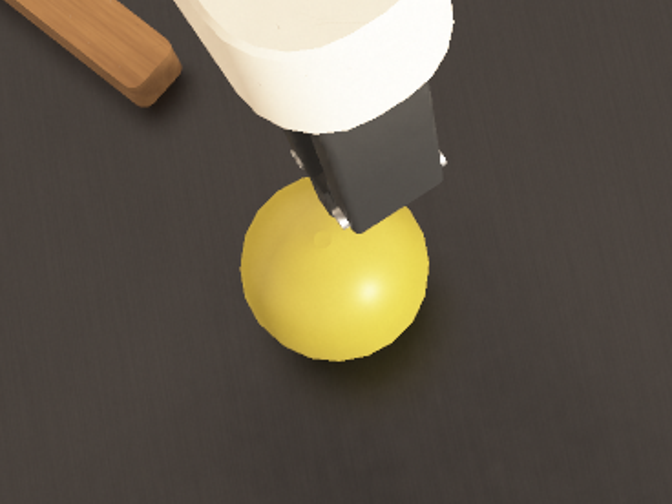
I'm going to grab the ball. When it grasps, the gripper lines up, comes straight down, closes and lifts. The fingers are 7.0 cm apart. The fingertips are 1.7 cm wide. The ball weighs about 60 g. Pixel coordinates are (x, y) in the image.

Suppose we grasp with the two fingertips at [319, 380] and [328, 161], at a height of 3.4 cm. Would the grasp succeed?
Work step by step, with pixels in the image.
Way in: clear.
The fingers overlap it by 2.4 cm from their tips.
Width at the pads: 5.6 cm
Once gripped, the pads press on it about 10° from head-on.
Weight: about 60 g
Center of mass: [335, 267], 0.3 cm horizontally from the middle of where it's gripped
The pads can hold that.
Answer: Yes
